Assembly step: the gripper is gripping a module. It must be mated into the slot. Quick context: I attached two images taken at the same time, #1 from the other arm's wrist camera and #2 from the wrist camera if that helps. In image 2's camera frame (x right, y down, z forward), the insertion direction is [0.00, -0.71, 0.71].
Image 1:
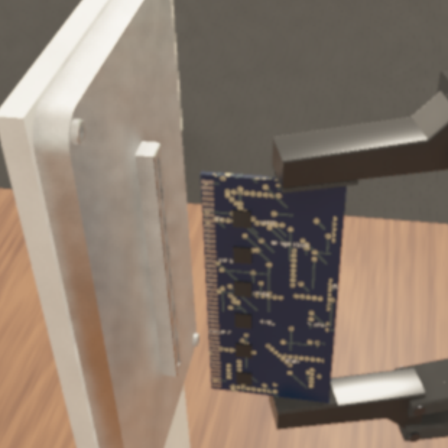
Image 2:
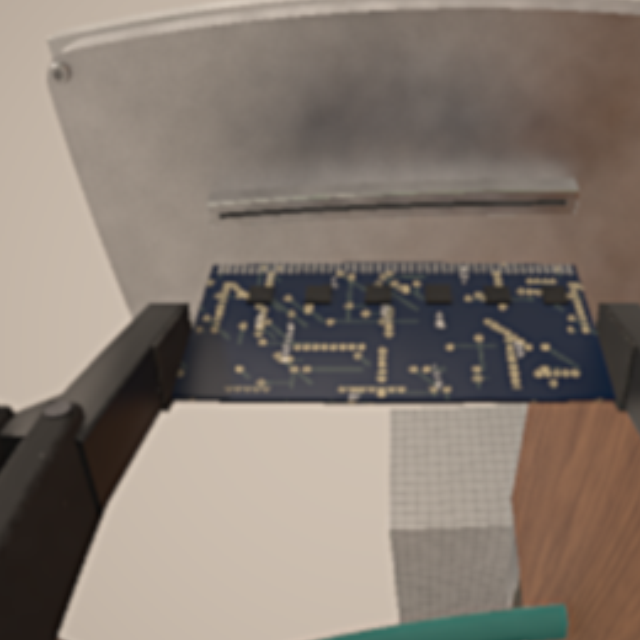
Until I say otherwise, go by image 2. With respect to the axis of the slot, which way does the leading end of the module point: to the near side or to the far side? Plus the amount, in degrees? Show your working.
If it were straight, the module would be seen about 38° from end-on
It's seen about 38° from end-on
Its back end leans 38 - 38 = 0°
=> 0°
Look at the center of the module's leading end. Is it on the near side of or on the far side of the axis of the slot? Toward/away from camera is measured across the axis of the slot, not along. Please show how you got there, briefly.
Image 2: leading end at (393, 264), slot at (391, 206)
Image 1: leading end at (206, 291), slot at (169, 272)
Let g be the gap along the axis, d the offset away from image 2's camera, and s the offset to the right in image 2
s ≈ 0.6 mm
In image 2 it looks 14.6 mm out along the axis: 0.54 g + 0.84 d = 14.6
In image 1 it looks 13.1 mm out along the axis: 0.97 g - 0.18 d + 0.14 s = 13.1
Solving: g = 14.9 mm, d = 7.8 mm
=> Far side
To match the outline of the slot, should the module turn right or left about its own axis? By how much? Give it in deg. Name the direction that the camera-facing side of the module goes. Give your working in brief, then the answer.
Across its leading end, its midline runs from (222, 266) to (565, 266)
Matched to the slot, that would run from (223, 272) to (566, 260)
So it's rolled about 3° right
=> Left, 3°
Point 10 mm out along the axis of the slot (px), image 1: (197, 274)
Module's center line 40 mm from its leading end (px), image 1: (323, 303)
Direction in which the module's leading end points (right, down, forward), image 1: [-0.98, -0.11, 0.18]
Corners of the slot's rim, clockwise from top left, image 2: (225, 212), (560, 199), (559, 206), (226, 218)
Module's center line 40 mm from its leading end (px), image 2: (393, 385)
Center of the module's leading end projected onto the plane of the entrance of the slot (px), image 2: (393, 230)
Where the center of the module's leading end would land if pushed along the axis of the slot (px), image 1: (164, 287)
